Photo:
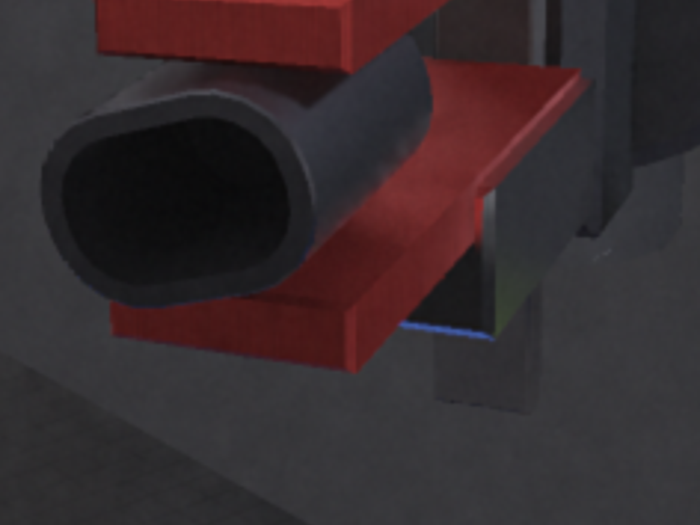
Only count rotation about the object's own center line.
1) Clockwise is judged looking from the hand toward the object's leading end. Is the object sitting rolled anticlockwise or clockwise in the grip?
Clockwise

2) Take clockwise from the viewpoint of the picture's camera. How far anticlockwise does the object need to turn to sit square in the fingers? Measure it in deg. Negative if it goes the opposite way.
-16.6

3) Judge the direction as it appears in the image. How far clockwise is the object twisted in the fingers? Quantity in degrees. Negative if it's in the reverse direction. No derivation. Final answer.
-16.6

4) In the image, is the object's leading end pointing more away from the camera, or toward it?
Toward
